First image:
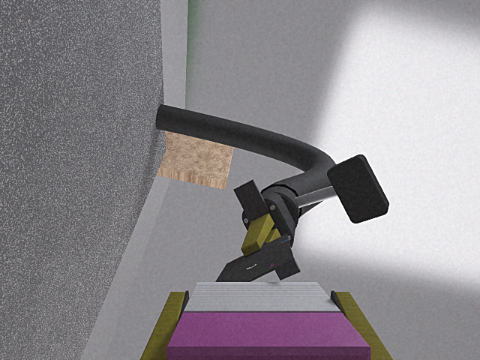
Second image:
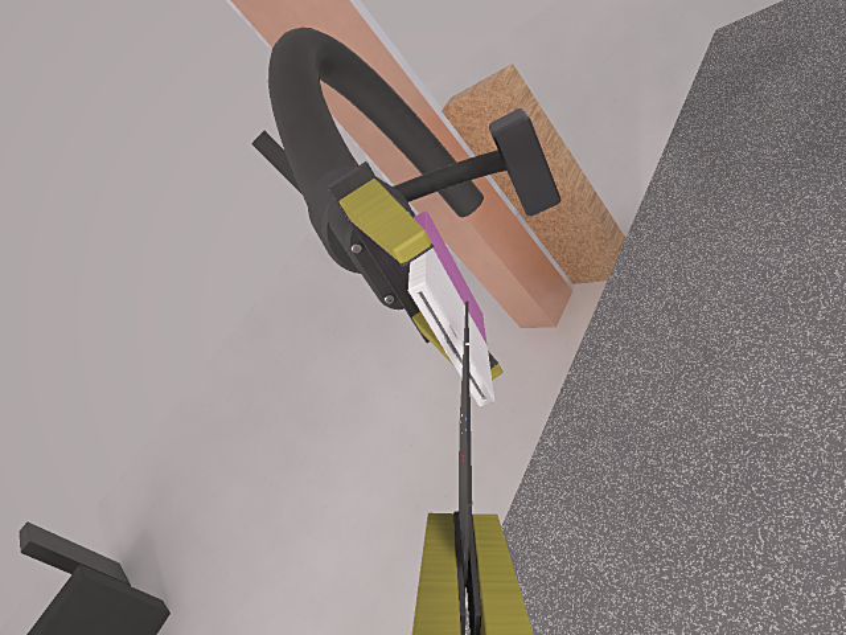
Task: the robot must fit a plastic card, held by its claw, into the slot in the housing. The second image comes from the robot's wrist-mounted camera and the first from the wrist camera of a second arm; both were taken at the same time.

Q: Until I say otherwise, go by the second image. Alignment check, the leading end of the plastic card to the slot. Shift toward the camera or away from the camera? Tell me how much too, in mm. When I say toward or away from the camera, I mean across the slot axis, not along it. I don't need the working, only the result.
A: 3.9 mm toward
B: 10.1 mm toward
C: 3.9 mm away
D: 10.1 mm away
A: A
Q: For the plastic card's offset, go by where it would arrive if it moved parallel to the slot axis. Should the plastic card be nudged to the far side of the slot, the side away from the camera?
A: No
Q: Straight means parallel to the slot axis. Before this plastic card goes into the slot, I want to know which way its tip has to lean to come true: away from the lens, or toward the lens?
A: Toward the lens
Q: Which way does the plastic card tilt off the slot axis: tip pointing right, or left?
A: right
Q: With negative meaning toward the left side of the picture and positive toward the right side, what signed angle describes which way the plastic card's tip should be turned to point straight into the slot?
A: -2.4°
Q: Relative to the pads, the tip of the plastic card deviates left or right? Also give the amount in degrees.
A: right, 2.9 deg
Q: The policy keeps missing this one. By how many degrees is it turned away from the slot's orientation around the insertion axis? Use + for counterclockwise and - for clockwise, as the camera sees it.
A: -27.4°
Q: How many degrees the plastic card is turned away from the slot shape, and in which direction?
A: 27.4° clockwise
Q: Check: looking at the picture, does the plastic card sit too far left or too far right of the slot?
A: Too far right
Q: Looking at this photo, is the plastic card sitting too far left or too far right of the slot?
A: It's sitting too far right.
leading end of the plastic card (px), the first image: (247, 282)
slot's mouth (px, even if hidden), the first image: (256, 288)
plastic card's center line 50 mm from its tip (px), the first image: (253, 259)
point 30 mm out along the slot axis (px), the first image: (254, 271)
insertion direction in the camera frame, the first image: [0.00, -0.03, -1.00]
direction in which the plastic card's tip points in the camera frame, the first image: [-0.11, -0.03, -0.99]
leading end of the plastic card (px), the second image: (463, 368)
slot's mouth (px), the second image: (454, 350)
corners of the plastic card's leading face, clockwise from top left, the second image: (465, 304), (468, 304), (461, 425), (459, 425)
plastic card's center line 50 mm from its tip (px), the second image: (463, 471)
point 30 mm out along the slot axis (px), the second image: (457, 408)
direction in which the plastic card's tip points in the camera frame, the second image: [0.07, -0.47, 0.88]
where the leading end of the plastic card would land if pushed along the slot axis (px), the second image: (462, 358)
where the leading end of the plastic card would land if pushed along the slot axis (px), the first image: (247, 286)
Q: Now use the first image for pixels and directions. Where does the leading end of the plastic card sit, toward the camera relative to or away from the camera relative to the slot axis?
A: toward
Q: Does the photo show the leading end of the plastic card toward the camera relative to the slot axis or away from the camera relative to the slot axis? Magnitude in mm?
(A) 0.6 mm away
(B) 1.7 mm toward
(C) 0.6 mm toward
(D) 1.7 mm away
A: B
